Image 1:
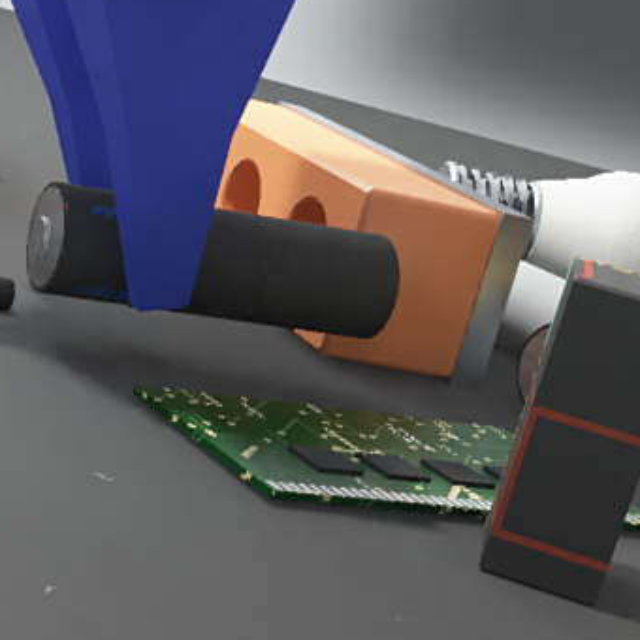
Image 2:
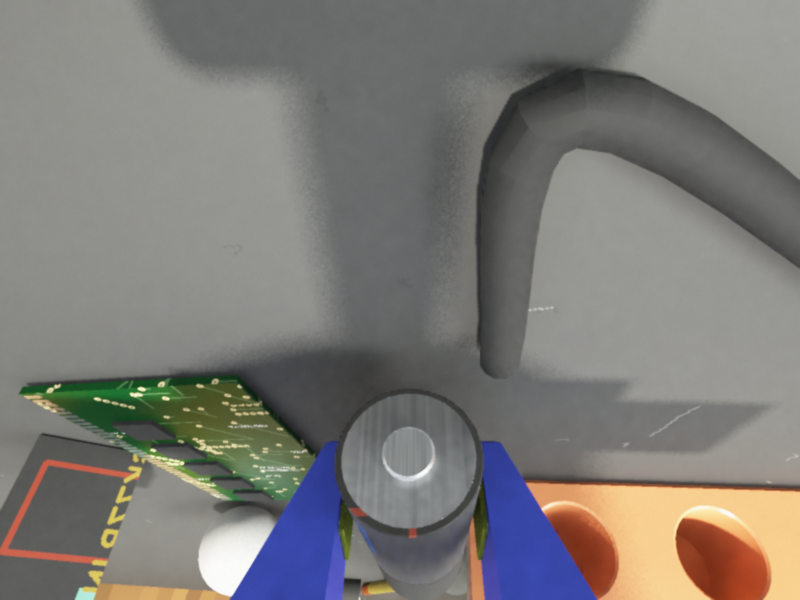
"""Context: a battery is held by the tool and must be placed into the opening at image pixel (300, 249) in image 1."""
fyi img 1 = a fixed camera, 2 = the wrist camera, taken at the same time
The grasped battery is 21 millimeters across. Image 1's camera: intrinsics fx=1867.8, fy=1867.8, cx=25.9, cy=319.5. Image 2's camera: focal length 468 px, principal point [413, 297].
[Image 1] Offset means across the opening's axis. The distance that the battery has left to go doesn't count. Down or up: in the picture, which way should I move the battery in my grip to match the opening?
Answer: up

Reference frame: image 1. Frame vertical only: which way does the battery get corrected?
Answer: Toward the top

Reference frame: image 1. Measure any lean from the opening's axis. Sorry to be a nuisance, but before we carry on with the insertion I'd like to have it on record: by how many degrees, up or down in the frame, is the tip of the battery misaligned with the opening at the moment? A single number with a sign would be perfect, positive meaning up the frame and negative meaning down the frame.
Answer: +2.2°

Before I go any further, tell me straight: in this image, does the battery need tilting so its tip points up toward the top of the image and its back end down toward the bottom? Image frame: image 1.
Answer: No

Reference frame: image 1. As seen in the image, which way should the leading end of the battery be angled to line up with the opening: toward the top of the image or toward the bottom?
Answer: bottom

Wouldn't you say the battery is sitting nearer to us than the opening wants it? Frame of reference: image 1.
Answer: Yes

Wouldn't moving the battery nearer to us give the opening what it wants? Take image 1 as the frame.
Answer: No

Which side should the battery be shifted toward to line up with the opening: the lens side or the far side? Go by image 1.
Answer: the far side

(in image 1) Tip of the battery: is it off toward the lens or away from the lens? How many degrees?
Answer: Away from the lens, 1.7°

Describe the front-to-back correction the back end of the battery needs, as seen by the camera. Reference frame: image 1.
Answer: Leaning away from the camera
